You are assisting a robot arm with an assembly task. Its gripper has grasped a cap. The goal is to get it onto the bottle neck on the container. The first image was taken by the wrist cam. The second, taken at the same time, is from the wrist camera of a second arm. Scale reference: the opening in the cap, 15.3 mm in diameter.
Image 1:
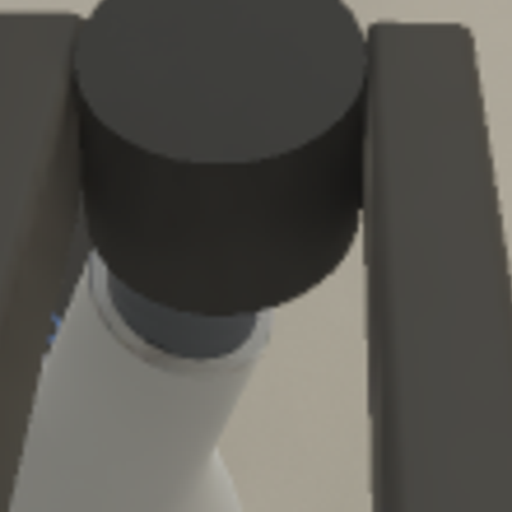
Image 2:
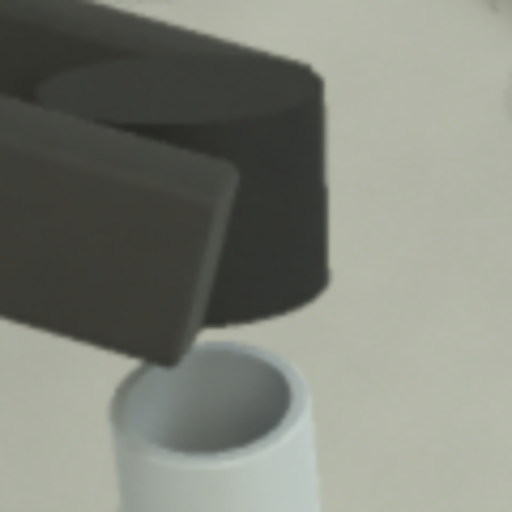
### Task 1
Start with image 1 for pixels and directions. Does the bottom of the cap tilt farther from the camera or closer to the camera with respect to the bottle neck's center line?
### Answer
Farther
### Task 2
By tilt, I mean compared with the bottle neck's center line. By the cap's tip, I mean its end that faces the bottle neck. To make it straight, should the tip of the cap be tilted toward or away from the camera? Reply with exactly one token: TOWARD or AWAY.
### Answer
TOWARD
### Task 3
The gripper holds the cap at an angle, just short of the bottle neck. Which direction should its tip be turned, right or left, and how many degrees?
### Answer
Left, 18 degrees
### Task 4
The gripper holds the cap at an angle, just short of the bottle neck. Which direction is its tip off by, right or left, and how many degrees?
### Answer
Right, 18 degrees
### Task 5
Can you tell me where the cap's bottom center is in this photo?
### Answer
(223, 203)
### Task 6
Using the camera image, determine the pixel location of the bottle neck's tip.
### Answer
(183, 289)
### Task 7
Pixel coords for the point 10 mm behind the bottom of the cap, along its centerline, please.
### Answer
(221, 91)
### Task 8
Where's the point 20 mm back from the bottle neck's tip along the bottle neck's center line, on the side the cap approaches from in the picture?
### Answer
(278, 83)
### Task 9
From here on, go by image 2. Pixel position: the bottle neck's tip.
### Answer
(209, 401)
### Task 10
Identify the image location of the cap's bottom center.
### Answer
(188, 287)
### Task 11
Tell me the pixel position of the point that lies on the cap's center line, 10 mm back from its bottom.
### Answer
(182, 138)
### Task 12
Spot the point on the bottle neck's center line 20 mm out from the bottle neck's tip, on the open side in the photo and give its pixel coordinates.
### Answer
(182, 153)
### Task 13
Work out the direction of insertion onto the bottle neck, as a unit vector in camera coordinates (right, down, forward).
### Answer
[0.06, 0.79, 0.61]
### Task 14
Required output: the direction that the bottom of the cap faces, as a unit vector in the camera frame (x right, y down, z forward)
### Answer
[0.02, 0.95, 0.32]
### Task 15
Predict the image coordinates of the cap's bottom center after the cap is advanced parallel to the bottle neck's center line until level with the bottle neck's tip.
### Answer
(200, 399)
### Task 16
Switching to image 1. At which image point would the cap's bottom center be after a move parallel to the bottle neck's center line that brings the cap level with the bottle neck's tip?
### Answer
(180, 295)
